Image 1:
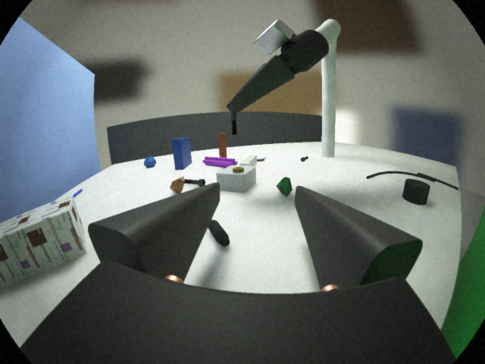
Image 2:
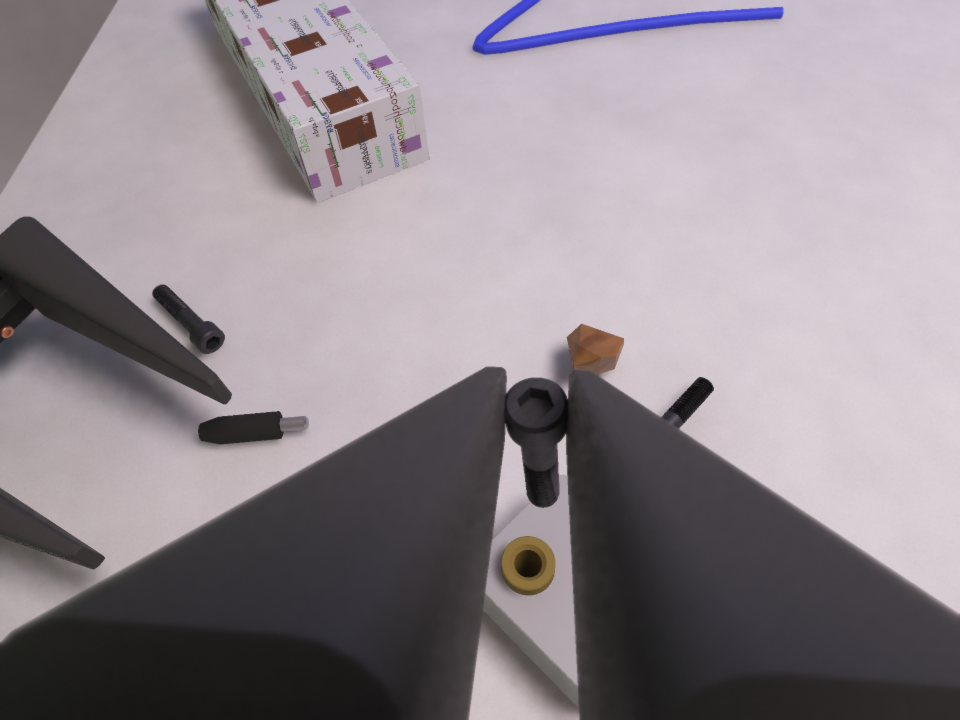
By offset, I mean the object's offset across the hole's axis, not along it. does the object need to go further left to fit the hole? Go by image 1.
no

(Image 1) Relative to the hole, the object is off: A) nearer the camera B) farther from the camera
B

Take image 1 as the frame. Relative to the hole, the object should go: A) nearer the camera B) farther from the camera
A

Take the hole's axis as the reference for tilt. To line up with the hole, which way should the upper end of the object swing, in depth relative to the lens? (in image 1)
Away from the lens

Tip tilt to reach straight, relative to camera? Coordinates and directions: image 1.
3° toward the camera.

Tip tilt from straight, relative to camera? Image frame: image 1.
3° away from the camera.
